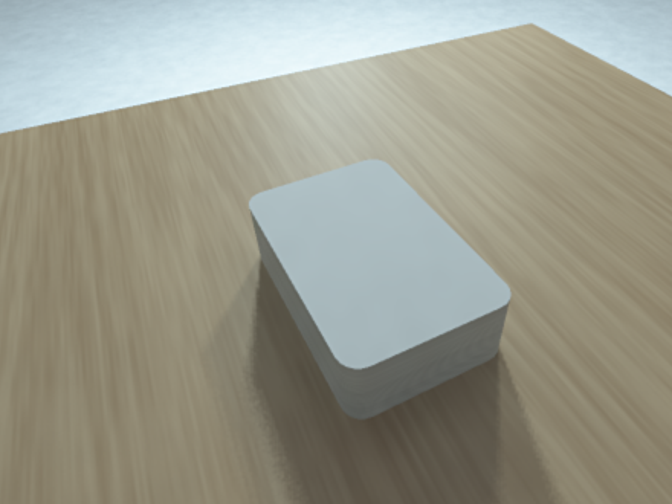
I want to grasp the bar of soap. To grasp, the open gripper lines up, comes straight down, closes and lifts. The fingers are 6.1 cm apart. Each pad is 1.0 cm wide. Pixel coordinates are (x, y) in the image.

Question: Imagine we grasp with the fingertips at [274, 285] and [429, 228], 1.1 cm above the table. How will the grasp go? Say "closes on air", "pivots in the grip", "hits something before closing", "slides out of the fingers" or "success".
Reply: success
